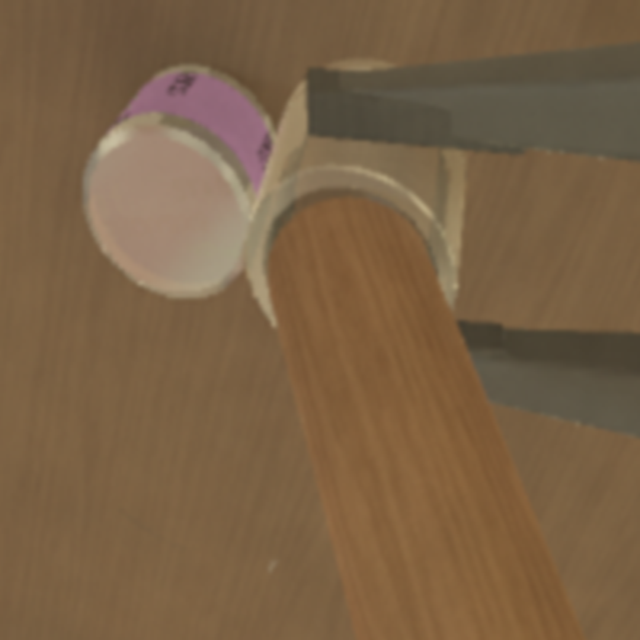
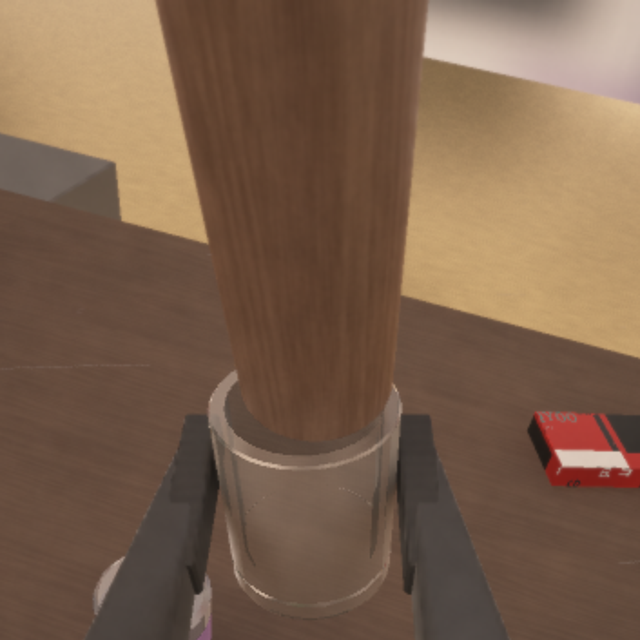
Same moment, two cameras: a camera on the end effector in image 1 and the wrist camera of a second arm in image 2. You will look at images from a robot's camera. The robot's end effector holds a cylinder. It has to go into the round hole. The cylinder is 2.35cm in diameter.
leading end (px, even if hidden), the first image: (348, 272)
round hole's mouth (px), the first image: (351, 275)
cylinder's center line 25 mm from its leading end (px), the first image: (380, 371)
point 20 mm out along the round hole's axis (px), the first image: (337, 349)
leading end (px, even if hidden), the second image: (316, 385)
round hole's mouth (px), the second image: (304, 401)
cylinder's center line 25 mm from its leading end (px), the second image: (309, 261)
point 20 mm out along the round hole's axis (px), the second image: (299, 287)
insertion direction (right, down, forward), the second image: [0.00, 0.74, 0.68]
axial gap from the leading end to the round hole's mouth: 3 mm
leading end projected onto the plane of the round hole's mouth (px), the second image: (317, 401)
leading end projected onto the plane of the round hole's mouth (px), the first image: (350, 262)
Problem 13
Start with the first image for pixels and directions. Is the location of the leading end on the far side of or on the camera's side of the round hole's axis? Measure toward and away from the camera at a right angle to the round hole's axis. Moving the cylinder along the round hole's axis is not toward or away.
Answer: camera's side
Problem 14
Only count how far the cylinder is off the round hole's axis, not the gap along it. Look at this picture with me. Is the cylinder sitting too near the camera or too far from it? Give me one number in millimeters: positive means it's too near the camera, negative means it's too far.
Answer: +2 mm
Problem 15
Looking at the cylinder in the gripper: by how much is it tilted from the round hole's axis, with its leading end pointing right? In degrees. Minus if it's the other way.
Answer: -15
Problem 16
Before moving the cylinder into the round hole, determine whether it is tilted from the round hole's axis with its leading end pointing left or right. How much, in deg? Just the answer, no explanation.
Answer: 15° left
